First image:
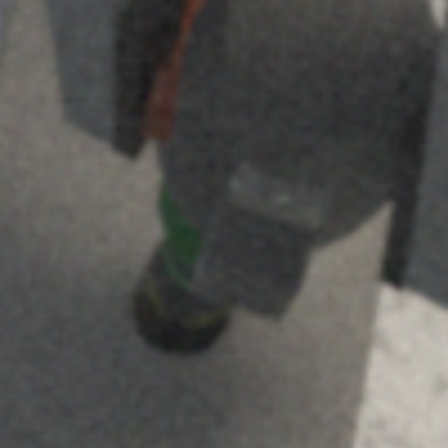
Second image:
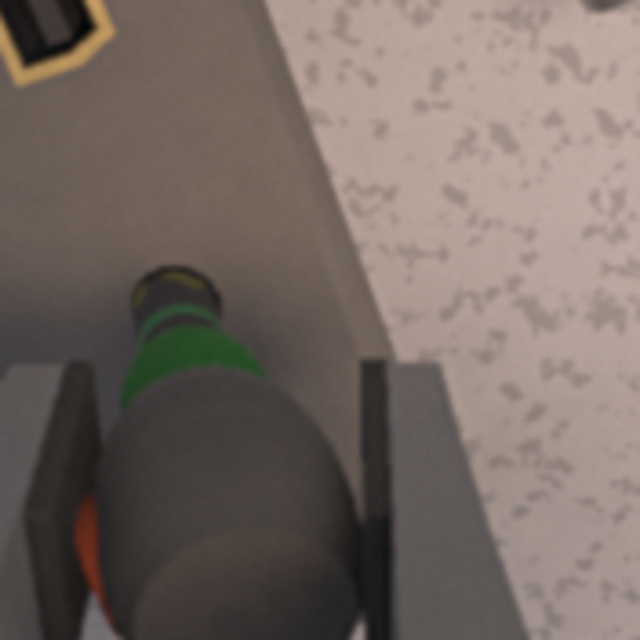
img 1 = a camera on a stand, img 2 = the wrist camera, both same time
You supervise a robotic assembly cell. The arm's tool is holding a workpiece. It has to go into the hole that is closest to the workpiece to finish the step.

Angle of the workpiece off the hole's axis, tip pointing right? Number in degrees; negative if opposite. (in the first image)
-10
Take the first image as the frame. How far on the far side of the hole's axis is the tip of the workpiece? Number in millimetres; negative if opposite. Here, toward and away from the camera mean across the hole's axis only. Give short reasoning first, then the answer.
The first image: tip at [190, 283], hole at [181, 309]
The second image: tip at [173, 308], hole at [177, 306]
Let g be the gap along the axis, d the offset away from the first image's camera, and s the offset to the right in the first image
s ≈ 0.6 mm
In the first image it looks 2.4 mm out along the axis: 0.44 g + 0.9 d = 2.4
In the second image it looks 0.2 mm out along the axis: 0.47 g - 0.7 d - 0.54 s = 0.2
Solving: g = 2.9 mm, d = 1.2 mm
=> 1.2
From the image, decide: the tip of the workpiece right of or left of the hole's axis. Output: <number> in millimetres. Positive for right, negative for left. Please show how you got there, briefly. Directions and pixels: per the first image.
Tip at [190, 283], hole at [181, 309]
Gap along the axis ≈ 2.8 mm
Pushed straight in, it lands at [189, 297]
Its miss has a component of 6.6 px right
Scale that way ≈ 11.63 px/mm
Offset = 6.6 / 11.63 = 0.6 mm
=> 0.6
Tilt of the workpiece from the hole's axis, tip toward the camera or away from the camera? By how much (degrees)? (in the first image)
away, 4°
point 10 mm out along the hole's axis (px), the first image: [185, 257]
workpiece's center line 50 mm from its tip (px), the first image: [332, 41]
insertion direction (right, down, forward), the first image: [0.05, 0.45, 0.89]
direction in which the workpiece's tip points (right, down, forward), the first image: [-0.12, 0.36, 0.93]
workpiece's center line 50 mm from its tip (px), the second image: [246, 618]
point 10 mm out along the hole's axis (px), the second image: [168, 356]
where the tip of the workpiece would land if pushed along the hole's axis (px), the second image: [176, 294]
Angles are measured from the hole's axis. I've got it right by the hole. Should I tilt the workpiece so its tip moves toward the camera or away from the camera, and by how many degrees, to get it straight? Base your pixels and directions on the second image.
Tip toward the camera, 3°
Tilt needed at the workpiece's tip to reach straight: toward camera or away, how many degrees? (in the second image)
Toward, 3°
